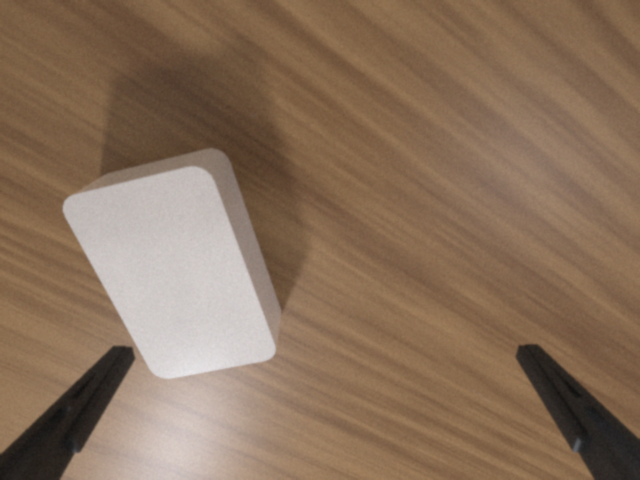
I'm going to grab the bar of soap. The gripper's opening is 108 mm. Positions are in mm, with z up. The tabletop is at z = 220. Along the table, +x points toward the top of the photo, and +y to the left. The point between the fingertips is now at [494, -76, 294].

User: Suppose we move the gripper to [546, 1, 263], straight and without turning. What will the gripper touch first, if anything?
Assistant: Nothing

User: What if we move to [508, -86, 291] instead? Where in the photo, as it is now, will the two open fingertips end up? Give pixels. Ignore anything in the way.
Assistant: [161, 305] and [559, 303]

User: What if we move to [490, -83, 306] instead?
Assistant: [144, 394] and [560, 393]

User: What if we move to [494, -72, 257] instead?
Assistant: [163, 284] and [460, 282]

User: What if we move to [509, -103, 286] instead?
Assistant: [228, 294] and [611, 292]

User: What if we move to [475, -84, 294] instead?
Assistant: [172, 398] and [530, 398]
